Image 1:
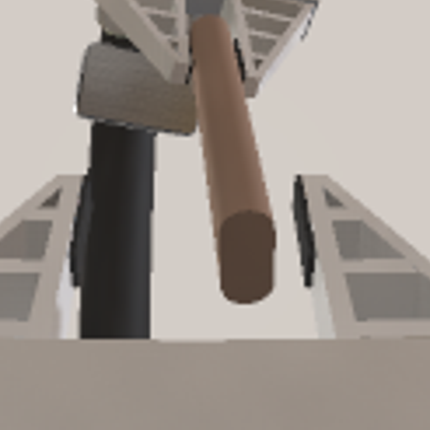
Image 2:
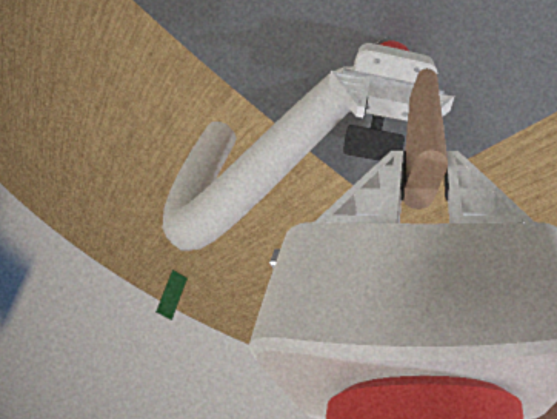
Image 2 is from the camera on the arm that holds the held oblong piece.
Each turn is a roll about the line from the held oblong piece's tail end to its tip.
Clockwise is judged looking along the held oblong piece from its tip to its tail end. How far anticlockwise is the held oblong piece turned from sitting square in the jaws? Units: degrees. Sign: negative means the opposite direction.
18
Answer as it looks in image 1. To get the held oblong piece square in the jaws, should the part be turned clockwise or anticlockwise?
clockwise
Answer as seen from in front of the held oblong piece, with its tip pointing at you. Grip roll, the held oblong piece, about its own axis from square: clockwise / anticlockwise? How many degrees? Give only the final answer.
anticlockwise, 18 degrees
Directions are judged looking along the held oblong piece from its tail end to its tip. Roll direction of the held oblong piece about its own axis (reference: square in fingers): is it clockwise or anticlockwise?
clockwise
